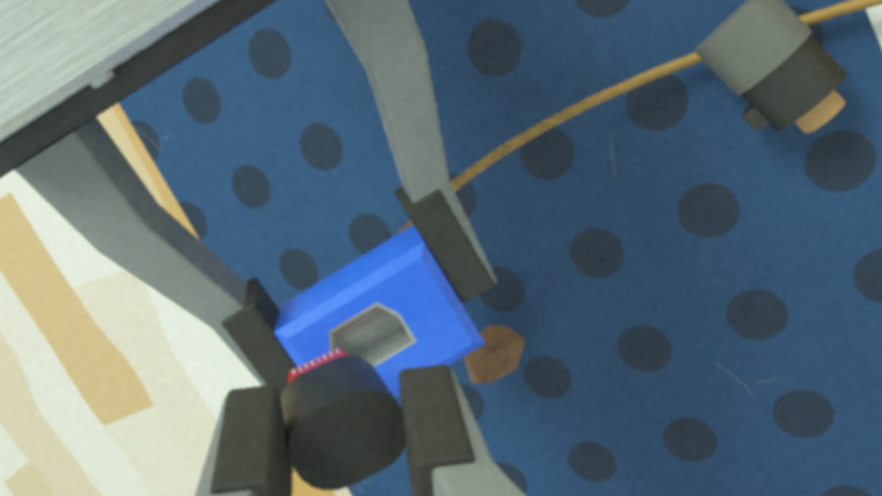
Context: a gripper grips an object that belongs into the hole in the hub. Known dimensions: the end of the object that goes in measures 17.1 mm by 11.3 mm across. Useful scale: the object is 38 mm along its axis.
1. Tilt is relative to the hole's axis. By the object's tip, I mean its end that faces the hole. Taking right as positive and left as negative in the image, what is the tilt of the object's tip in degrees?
-7°
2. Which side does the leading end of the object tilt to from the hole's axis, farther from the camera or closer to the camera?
Farther
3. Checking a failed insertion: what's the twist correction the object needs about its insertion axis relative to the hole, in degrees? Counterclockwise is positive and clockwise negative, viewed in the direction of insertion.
8°
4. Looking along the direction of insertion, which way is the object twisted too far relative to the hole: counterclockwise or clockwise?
clockwise
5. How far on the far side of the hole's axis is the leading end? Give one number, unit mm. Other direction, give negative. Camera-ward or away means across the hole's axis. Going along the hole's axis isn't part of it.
6
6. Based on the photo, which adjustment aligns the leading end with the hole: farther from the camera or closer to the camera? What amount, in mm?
6 mm closer
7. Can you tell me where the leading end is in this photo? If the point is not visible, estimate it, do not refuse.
[325, 381]
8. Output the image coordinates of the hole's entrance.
[367, 339]
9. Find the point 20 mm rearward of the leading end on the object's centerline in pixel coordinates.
[336, 408]
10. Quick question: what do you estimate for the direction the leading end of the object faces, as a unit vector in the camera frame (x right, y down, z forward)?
[-0.18, -0.16, 0.97]
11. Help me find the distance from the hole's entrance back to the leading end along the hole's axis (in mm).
12
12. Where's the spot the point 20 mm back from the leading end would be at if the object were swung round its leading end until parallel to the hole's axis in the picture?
[323, 416]
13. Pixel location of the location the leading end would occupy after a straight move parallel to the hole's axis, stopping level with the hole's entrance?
[325, 364]
